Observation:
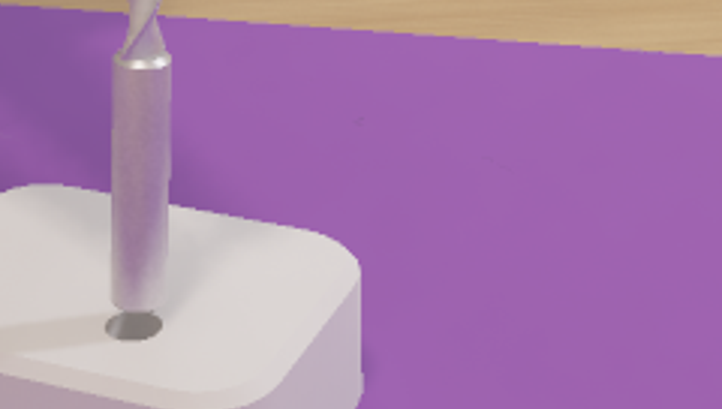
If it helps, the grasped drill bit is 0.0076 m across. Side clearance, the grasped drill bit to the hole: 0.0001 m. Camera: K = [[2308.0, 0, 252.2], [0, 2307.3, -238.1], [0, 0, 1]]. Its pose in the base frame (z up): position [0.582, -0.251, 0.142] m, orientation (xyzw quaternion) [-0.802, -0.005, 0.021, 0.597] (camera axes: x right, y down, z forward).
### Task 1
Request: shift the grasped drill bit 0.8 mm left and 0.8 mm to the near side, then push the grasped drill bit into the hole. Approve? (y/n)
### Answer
No. Swing the grasped drill bit's top 3.2 degrees left, pivoting on its bottom. Then make that move, and push it straight in.
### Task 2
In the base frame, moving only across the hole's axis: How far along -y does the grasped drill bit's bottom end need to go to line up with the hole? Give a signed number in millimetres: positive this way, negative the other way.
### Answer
0.8
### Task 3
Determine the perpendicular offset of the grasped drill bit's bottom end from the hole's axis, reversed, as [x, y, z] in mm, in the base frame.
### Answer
[-0.7, -0.8, 0.0]
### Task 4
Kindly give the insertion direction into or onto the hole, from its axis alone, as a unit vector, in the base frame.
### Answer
[0.00, 0.00, -1.00]
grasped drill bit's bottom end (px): (138, 303)
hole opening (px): (133, 326)
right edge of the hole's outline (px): (162, 324)
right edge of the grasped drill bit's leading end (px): (161, 302)
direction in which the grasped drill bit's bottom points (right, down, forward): [-0.03, 0.97, 0.26]
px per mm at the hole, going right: 7.5
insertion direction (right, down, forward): [0.03, 0.96, 0.29]
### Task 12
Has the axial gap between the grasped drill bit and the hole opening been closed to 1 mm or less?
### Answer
no
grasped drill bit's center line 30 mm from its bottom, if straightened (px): (128, 96)
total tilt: 3.5 degrees
